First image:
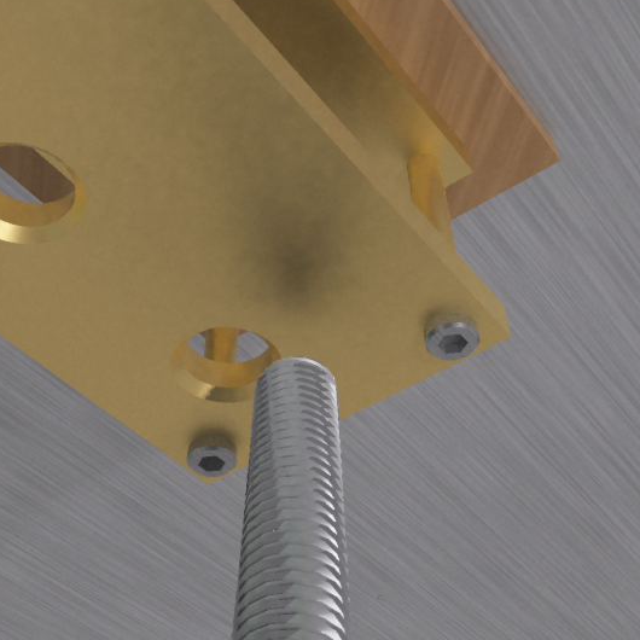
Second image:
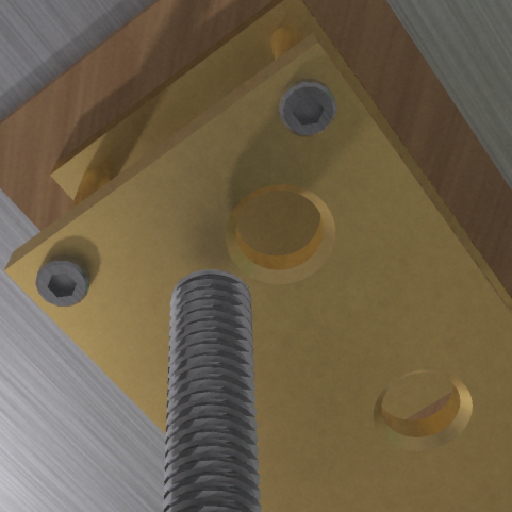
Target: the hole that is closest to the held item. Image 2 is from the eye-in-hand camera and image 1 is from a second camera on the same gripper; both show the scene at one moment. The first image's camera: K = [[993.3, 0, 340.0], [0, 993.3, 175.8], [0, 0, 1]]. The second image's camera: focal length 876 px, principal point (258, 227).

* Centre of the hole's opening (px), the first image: (226, 366)
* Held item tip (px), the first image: (296, 391)
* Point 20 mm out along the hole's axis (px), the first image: (216, 503)
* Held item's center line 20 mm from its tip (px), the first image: (294, 496)
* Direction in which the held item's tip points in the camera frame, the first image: [-0.03, -0.32, 0.95]
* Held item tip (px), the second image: (211, 294)
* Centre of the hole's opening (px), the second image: (280, 235)
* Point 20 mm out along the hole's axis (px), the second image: (292, 314)
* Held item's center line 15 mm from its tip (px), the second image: (211, 396)
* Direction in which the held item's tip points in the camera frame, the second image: [-0.04, -0.69, 0.72]
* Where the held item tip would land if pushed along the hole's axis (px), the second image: (211, 265)
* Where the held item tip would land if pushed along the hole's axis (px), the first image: (296, 342)
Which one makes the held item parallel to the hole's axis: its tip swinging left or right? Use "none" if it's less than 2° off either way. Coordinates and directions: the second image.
none
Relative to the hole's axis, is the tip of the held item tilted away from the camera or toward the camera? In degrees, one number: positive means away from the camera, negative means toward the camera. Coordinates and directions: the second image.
-19
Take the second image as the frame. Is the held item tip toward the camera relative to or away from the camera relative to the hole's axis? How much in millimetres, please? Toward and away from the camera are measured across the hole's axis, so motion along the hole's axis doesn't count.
3.7 mm away
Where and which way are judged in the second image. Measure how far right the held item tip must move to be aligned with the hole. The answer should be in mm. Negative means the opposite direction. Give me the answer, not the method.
9.1
